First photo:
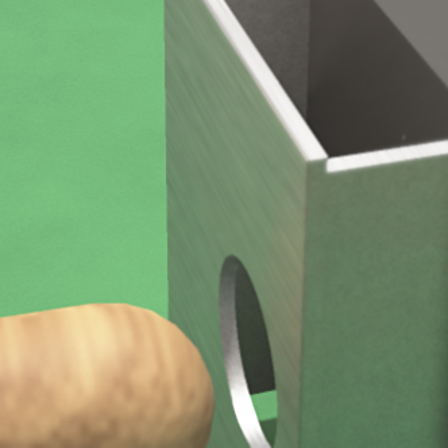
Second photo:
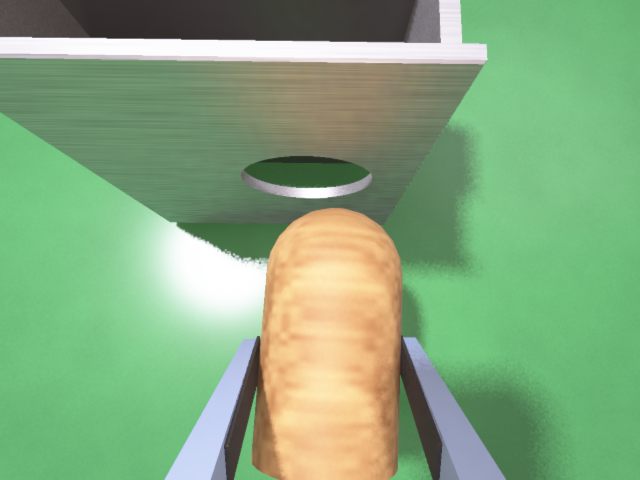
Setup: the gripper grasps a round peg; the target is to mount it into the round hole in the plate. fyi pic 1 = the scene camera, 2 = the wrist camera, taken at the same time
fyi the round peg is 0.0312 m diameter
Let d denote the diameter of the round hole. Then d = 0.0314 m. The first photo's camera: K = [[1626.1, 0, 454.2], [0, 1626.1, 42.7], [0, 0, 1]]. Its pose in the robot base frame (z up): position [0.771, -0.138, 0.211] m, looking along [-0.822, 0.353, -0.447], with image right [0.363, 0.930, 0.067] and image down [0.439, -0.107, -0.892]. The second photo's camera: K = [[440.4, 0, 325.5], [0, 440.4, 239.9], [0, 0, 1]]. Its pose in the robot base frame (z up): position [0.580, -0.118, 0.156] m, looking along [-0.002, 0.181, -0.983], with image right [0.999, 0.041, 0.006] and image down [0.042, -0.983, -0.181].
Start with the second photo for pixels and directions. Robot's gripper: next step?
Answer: Swing the round peg's rear end 2.6° right, pivoting on its tip. Shift the round peg 7 mm left and 1 mm farther from the camera. Then push it straight in.

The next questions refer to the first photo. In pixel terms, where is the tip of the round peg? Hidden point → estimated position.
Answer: [209, 392]

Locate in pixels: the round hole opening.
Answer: [246, 355]

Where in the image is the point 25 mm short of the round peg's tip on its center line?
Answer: [37, 423]

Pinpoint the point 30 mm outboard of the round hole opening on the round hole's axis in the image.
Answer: [48, 395]

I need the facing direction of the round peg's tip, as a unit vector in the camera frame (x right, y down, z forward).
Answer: [0.93, -0.10, 0.34]

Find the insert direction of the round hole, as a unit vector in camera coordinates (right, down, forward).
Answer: [0.92, -0.12, 0.38]

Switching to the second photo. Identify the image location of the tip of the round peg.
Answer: [337, 211]

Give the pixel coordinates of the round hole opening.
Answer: [307, 179]

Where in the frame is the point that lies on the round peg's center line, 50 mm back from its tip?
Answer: [325, 435]

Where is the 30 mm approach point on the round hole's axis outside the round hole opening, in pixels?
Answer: [304, 305]

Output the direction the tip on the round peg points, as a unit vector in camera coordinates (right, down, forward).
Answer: [0.06, -0.98, 0.18]

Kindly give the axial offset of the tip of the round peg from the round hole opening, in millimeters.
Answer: 8 mm

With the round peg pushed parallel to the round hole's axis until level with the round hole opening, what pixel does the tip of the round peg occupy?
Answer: [337, 179]

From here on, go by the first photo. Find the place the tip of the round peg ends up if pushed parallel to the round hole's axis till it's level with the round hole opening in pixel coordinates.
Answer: [260, 382]

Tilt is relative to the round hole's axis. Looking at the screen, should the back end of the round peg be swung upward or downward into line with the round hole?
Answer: downward
